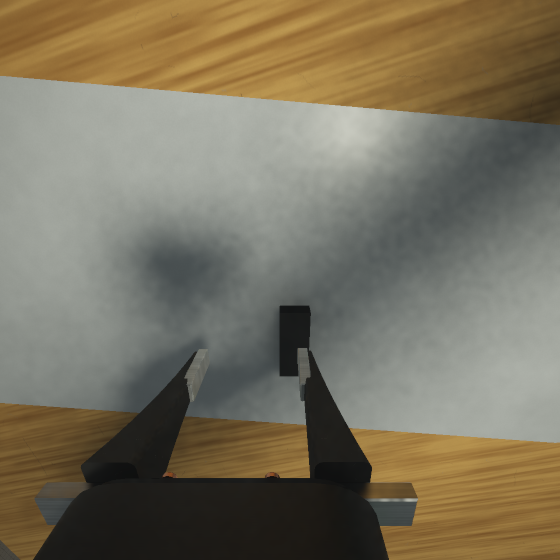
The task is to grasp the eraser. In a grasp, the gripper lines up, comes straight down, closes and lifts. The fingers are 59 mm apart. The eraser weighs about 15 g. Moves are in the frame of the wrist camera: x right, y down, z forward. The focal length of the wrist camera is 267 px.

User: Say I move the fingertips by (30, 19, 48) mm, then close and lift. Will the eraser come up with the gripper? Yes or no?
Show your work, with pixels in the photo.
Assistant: Open fingertips: (259, 362) and (329, 361)
Their height above the table: 7 mm
Way in: clear.
The fingers overlap it by 6 mm from their tips.
Width at the pads: 23 mm
Once gripped, the pads press on it head-on.
Weight: about 15 g
Center of mass: (294, 341), 20 mm horizontally from the middle of where it's gripped
The pads can hold that.
Answer: Yes

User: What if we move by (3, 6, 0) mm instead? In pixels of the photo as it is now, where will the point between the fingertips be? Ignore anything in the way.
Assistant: (258, 364)

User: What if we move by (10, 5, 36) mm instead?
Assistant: (269, 349)
